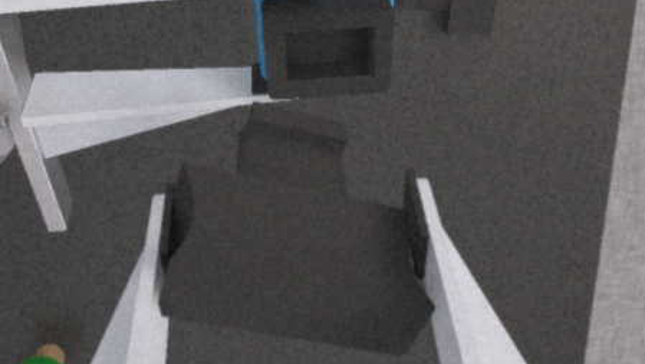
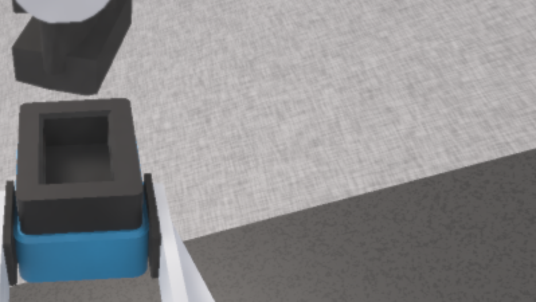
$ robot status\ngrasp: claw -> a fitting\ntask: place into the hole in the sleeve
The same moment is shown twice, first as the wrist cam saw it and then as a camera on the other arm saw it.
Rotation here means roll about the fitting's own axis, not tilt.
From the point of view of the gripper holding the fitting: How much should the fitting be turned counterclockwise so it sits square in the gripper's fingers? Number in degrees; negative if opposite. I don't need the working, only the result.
19.7
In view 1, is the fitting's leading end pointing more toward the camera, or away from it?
away
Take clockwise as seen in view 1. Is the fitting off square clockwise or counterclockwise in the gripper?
clockwise
